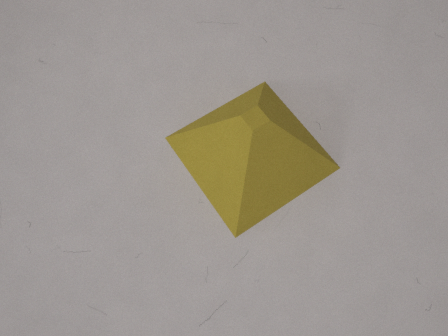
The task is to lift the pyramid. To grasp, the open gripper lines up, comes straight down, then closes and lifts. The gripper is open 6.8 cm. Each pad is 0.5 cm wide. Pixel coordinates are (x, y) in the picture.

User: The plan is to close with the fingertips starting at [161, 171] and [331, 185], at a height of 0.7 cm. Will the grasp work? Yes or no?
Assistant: No
